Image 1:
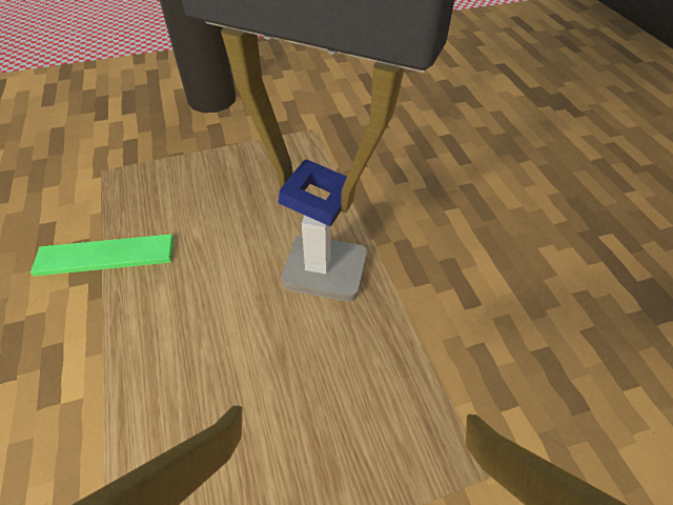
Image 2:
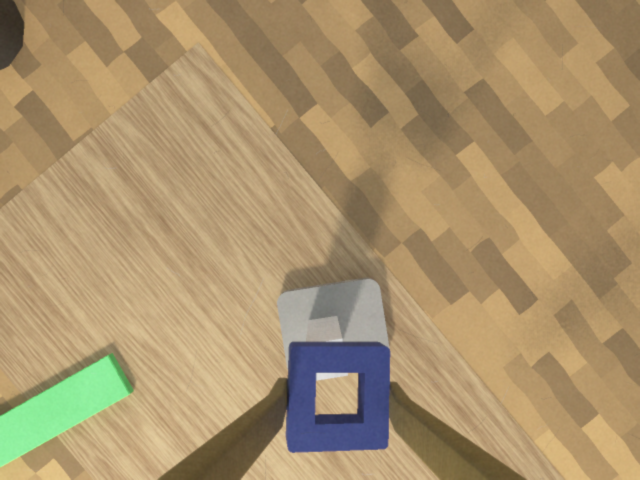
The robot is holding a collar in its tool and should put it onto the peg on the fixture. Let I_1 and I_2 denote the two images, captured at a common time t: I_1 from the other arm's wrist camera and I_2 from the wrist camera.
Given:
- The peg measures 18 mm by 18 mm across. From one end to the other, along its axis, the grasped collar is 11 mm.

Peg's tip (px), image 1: (316,216)
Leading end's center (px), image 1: (316,197)
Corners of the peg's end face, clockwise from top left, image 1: (307,206), (330,210), (325,227), (301,223)
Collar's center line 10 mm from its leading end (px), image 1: (318,186)
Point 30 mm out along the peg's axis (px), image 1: (315,186)
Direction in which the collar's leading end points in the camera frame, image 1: [-0.17, 0.61, 0.77]
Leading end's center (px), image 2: (335,390)
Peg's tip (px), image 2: (326,359)
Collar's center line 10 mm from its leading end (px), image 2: (339,397)
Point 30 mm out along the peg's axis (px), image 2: (327,381)
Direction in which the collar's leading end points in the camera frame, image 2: [-0.15, 0.06, 0.99]
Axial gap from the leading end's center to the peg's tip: 26 mm
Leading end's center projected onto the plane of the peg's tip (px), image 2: (333,370)
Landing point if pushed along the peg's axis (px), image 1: (317,222)
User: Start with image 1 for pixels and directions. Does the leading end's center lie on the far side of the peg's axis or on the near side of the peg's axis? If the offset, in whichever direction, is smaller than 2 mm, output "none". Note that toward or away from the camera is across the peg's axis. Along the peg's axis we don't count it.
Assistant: Near side
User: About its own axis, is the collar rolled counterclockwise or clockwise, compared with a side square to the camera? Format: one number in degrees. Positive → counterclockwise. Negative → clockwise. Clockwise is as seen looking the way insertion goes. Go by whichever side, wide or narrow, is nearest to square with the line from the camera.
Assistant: -18
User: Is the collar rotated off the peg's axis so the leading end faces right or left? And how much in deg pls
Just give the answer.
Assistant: Left, 9°
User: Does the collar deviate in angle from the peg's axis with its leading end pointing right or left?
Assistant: Left
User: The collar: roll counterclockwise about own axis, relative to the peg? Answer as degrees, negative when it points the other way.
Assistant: -11
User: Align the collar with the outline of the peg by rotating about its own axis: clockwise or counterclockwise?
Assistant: Counterclockwise
